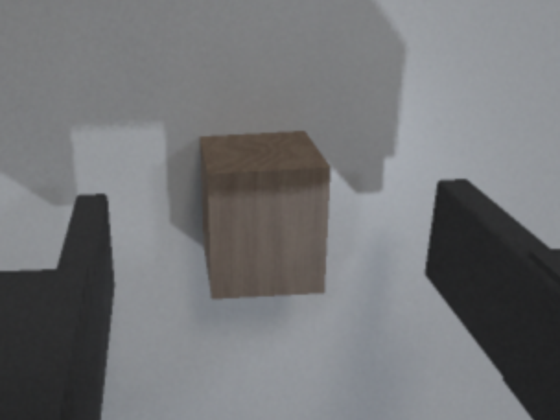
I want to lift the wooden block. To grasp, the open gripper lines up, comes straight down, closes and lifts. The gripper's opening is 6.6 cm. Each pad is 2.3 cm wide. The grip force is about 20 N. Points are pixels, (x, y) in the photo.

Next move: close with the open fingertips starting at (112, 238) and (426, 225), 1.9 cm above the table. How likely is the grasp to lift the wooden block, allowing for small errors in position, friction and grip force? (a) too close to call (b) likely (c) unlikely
a
